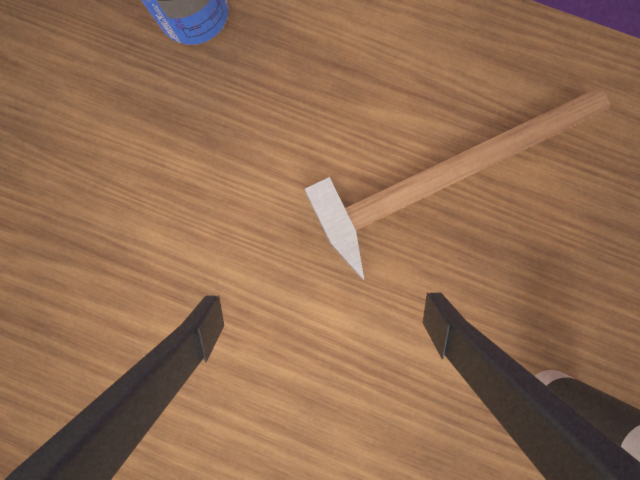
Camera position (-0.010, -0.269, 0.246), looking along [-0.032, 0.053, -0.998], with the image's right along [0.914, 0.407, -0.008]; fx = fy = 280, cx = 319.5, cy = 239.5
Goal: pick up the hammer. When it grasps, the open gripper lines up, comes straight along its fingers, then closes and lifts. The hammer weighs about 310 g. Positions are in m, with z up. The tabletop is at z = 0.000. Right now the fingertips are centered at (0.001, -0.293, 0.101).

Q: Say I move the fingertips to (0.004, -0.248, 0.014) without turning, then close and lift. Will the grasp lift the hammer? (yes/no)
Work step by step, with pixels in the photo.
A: Open fingertips: (285, 241) and (410, 239)
Their height above the table: 0.014 m
Way in: clear.
The fingers overlap it by 0.013 m from their tips.
Width at the pads: 0.027 m
Once gripped, the pads press on it about 5° from head-on.
Weight: about 310 g
Center of mass: (357, 213)
The pads can hold that.
Answer: yes
